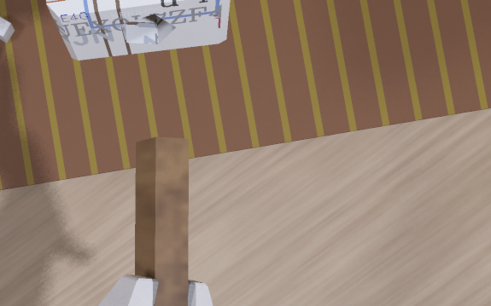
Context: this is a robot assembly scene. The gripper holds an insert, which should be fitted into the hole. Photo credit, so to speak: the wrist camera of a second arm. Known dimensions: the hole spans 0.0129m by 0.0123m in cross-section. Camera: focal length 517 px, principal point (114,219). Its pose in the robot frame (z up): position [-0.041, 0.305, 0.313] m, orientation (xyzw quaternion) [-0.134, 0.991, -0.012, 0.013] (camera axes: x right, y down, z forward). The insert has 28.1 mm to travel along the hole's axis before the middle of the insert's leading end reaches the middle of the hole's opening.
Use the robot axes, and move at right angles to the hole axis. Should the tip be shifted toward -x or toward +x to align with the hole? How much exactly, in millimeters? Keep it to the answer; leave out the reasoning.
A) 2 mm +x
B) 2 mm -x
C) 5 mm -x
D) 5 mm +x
A

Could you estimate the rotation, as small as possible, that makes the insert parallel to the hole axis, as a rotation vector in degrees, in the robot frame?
[10, 3, 3]

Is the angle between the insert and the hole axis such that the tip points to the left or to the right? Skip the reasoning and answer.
Right

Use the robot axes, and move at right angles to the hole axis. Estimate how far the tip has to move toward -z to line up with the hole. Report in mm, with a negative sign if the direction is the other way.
0

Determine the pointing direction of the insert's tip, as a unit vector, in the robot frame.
[0.26, -0.97, 0.00]

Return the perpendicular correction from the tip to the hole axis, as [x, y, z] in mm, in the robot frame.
[2.2, 0.7, -0.2]

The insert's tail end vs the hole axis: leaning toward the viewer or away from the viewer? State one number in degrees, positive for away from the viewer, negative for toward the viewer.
+10

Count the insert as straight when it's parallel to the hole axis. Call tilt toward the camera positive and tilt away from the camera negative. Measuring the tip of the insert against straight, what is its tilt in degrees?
+10°

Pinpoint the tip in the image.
(164,141)

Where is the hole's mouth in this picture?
(147,30)

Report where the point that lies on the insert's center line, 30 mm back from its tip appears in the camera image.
(163,275)

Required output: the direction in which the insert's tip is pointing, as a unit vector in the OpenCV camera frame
[0.01, -1.00, 0.03]

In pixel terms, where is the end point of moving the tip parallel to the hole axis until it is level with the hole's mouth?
(157,30)
